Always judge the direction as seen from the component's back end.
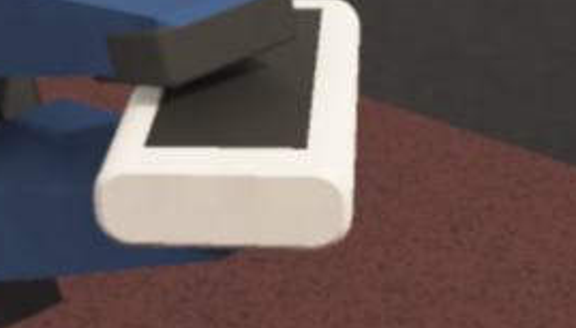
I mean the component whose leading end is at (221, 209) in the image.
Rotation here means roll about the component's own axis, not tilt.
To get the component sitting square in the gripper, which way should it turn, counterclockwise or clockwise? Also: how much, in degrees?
Clockwise, 13°
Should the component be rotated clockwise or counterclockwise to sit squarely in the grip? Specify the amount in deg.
Clockwise, 13°
